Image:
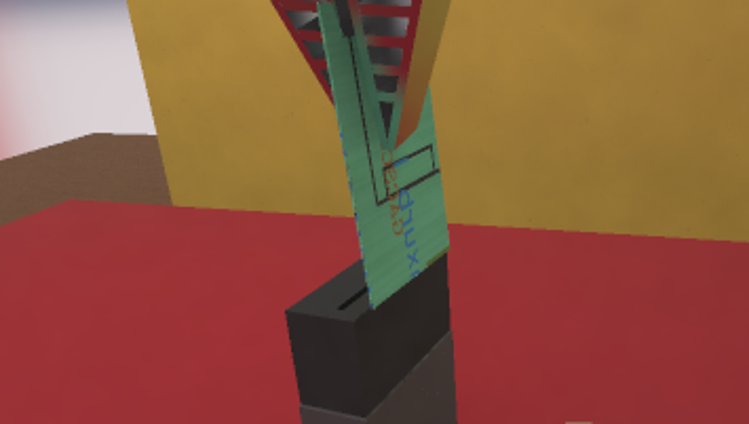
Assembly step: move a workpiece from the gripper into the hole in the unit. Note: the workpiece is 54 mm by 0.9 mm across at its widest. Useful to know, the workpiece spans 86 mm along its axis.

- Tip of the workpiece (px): x=414, y=276
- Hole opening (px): x=379, y=278
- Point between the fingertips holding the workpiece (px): x=387, y=137
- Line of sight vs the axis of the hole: 68 degrees
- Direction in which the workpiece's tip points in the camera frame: [0.11, 0.90, 0.42]
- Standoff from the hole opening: 10.3 mm
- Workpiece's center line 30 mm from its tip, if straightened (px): x=407, y=189
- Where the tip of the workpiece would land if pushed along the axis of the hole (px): x=416, y=304

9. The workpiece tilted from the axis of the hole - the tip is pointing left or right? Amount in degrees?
Right, 4 degrees

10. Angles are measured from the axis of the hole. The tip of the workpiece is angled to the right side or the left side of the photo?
It is angled to the right side.

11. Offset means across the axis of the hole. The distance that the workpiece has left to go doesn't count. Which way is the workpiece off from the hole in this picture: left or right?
right

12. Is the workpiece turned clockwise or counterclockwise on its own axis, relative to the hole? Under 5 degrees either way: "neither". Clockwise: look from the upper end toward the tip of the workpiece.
neither

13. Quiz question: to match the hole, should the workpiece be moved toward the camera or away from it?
Away from it

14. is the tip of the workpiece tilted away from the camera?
no

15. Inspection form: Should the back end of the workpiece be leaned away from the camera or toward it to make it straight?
The back end should be leaned 2° toward the camera.
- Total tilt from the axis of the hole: 5 degrees
